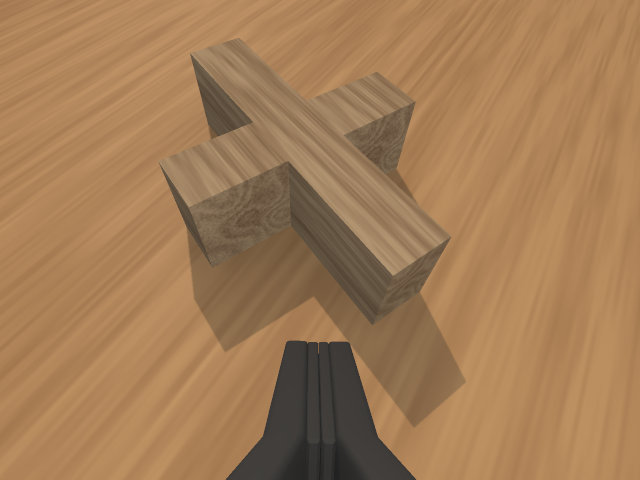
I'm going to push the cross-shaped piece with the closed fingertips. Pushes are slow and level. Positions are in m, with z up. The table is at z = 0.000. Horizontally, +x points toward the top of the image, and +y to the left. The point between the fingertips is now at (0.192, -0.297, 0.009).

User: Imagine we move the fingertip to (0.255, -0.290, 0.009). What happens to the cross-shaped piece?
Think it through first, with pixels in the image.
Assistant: The push goes from (316, 382) to (296, 190).
In the image, it goes mostly up.
The center of mass is at (298, 165). Projected to the push's height, it's at (298, 178).
The push's line passes through the center of mass.
Pushing up, through the center of mass, slides it with almost no turn.
Answer: It slides along with almost no turn.

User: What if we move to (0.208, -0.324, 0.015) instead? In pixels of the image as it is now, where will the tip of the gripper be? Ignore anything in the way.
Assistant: (416, 313)
